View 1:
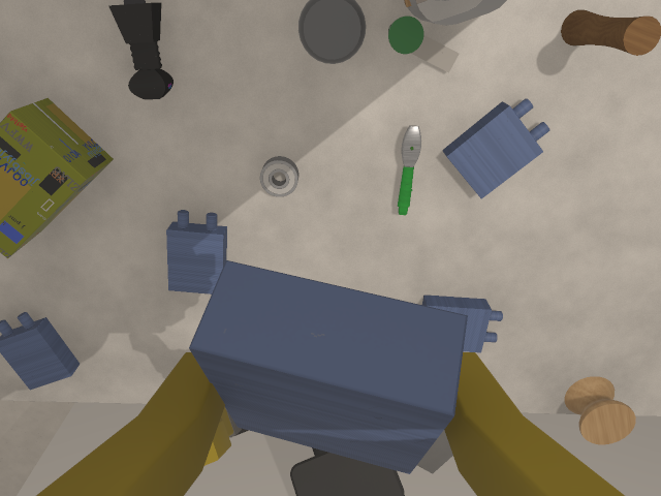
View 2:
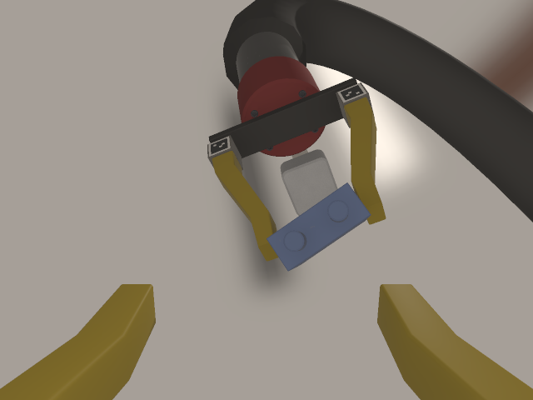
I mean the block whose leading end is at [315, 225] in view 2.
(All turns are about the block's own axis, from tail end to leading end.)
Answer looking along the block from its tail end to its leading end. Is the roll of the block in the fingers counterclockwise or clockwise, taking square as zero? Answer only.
Clockwise
